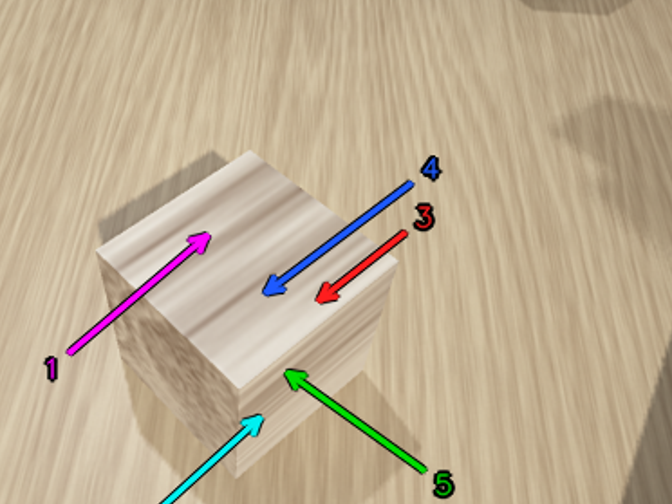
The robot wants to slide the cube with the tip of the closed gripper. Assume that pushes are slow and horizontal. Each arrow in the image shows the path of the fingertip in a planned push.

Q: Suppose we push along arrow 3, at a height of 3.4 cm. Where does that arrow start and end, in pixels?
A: From [404, 233] to [320, 299]

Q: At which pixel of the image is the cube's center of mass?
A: [242, 316]

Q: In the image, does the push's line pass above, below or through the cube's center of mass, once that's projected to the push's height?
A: Below it

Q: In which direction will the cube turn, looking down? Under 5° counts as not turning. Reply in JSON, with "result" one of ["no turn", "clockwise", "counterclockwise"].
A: {"result": "clockwise"}
